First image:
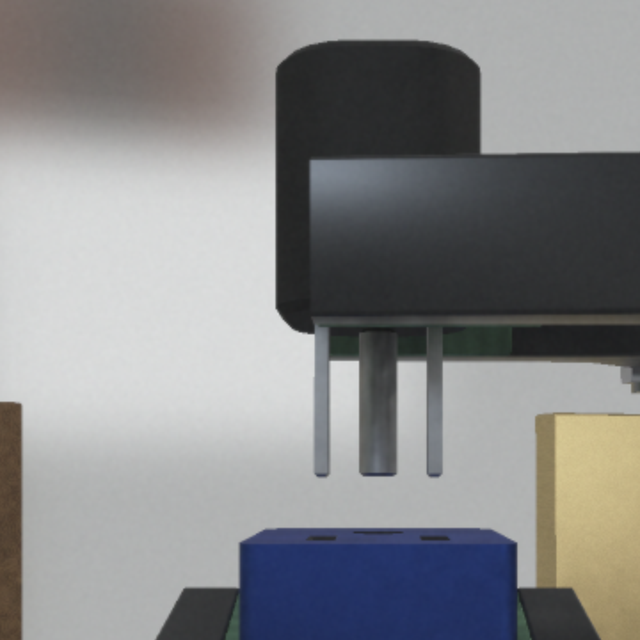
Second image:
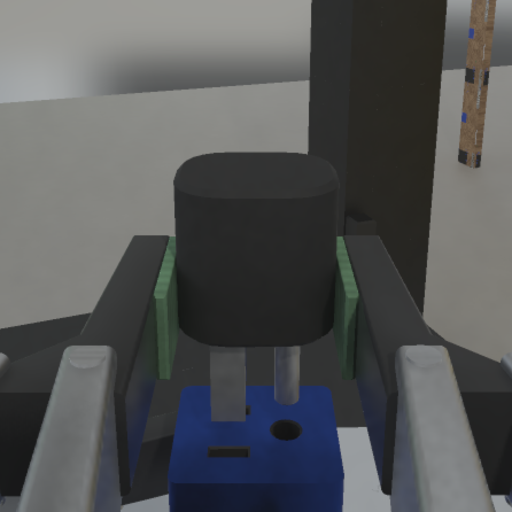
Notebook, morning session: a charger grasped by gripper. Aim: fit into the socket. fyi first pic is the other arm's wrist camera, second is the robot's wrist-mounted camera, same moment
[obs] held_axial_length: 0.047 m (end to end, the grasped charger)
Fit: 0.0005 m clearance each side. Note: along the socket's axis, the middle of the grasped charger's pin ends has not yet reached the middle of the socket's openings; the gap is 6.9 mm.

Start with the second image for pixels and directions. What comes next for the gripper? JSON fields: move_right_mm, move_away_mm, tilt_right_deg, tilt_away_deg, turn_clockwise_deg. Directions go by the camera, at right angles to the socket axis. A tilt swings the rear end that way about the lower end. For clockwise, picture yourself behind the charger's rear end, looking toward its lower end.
{"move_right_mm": 0.0, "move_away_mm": 0.0, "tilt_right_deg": 0, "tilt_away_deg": 0, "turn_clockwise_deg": 0}
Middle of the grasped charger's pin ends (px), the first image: x=378, y=476
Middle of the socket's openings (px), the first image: x=378, y=535
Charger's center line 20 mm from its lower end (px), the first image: x=378, y=307
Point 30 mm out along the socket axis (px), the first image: x=378, y=281
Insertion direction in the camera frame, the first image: [0.00, 1.00, -0.01]
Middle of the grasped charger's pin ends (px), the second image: x=256, y=399
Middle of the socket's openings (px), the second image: x=256, y=429
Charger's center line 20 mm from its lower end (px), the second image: x=256, y=307
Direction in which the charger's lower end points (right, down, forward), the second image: [0.00, 0.95, 0.30]
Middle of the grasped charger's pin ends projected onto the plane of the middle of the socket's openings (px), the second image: x=256, y=429
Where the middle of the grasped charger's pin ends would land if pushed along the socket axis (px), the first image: x=378, y=535
